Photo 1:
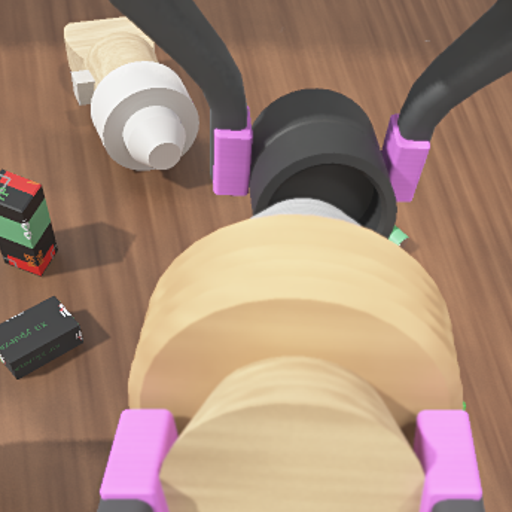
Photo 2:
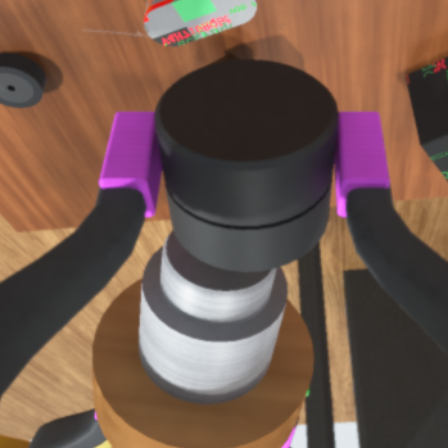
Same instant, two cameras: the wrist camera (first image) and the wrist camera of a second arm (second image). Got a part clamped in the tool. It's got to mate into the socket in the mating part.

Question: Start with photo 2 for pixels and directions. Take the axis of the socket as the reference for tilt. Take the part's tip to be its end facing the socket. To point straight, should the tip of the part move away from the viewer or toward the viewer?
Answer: toward
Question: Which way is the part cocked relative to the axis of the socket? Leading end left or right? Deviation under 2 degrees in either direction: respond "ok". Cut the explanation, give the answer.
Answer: right
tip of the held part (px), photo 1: [304, 251]
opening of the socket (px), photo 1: [326, 220]
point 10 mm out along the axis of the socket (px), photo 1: [333, 252]
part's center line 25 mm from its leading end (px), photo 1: [301, 333]
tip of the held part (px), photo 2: [221, 249]
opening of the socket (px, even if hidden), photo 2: [250, 209]
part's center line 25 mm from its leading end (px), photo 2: [208, 329]
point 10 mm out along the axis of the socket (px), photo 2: [251, 244]
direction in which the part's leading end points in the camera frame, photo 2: [0.17, -0.79, -0.58]
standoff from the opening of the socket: 10.8 mm
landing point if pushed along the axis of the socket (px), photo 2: [218, 211]
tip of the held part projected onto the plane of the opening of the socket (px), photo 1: [298, 216]
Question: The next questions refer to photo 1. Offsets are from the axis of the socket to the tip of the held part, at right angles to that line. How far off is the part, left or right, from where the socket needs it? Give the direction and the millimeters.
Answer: 5.5 mm left
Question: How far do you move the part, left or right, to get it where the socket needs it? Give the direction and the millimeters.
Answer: 5.5 mm right
